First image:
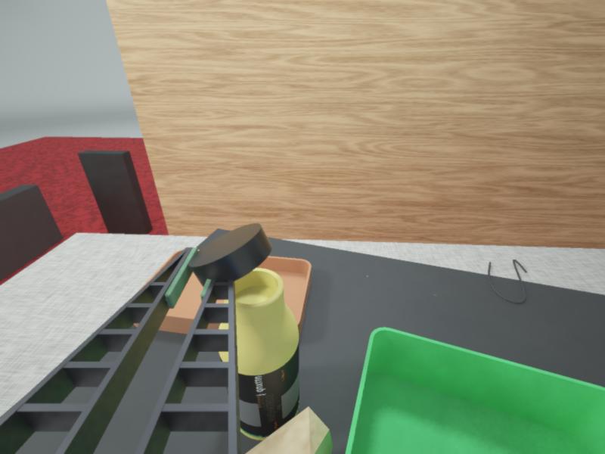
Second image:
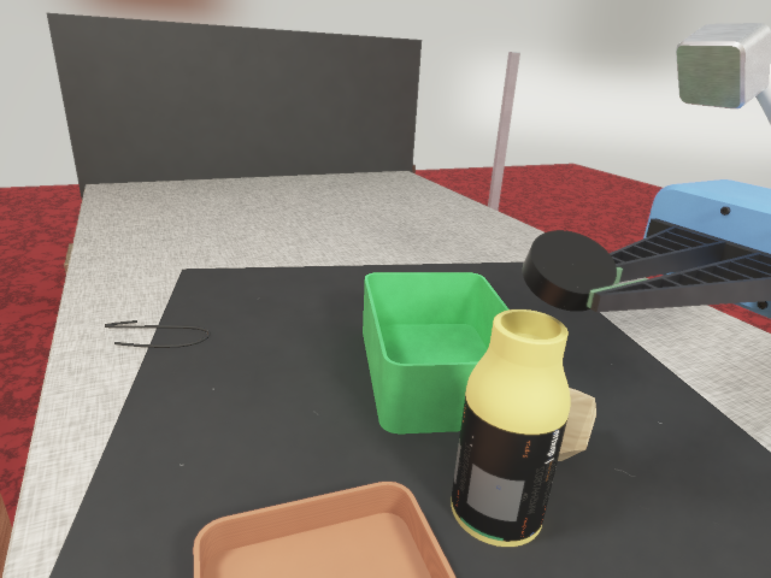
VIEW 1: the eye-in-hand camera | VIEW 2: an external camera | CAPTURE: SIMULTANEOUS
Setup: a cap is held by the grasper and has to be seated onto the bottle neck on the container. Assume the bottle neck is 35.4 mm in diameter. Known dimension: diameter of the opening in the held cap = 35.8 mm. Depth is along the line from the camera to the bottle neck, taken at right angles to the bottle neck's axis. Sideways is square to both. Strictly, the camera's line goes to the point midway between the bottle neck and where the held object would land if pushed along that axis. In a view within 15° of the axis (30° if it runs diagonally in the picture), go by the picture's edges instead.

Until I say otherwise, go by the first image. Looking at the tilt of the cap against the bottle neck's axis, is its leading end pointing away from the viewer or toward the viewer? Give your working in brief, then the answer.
Leading end at (237,264)
10 mm back along its center line: (227,247)
If it were straight, that would be at (235,247)
The difference has a component of 2.7 px away from the viewer
At about 1.09 px/mm, that's 2.7 / 1.09 = 2.5 mm
Its top leans asin(2.5 / 10) = 14° that way, so its leading end points toward the viewer
Final answer: Toward

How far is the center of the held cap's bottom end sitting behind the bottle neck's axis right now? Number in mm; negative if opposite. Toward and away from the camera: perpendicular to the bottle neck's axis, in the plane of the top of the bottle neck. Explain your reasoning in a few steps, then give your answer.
The first image: leading end at (237,264), bottle neck at (253,286)
The second image: leading end at (563,278), bottle neck at (530,324)
Let g be the gap along the axis, d the offset away from the first image's camera, and s the offset to the right in the first image
s ≈ -6.9 mm
In the first image it looks 12.1 mm out along the axis: 0.76 g + 0.65 d + 0.02 s = 12.1
In the second image it looks 24.3 mm out along the axis: 0.9 g - 0.38 d + 0.21 s = 24.3
Solving: g = 24.5 mm, d = -9.8 mm
Final answer: -9.8

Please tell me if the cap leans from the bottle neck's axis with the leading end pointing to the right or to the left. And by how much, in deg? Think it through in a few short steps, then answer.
Leading end at (237,264)
10 mm back along its center line: (227,247)
If it were straight, that would be at (235,247)
The difference has a component of 7.5 px to the left
At about 2.08 px/mm, that's 7.5 / 2.08 = 3.6 mm
Its top leans asin(3.6 / 10) = 21° that way, so its leading end points to the right
Final answer: 21 degrees right

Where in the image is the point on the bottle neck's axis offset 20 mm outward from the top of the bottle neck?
(250,258)

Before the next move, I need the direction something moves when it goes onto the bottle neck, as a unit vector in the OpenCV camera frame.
[0.00, 0.87, 0.49]

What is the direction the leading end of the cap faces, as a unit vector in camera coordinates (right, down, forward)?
[0.41, 0.86, 0.31]

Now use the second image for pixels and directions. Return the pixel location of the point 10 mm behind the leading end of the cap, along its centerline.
(571,264)

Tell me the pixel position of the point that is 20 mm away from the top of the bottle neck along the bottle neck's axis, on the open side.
(537,287)

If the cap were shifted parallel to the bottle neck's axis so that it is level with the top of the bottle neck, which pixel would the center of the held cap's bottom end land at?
(553,324)

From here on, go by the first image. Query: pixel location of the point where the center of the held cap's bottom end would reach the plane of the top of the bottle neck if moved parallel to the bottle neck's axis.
(242,299)

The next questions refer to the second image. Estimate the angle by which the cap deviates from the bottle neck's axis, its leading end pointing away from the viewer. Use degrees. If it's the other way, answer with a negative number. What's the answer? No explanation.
+23

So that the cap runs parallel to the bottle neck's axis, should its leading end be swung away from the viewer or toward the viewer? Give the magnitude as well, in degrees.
23 degrees toward

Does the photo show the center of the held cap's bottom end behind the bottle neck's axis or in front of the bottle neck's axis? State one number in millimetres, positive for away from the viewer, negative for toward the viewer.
+5.5

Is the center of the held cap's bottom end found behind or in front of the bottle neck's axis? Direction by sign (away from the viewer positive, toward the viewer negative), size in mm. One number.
+5.5
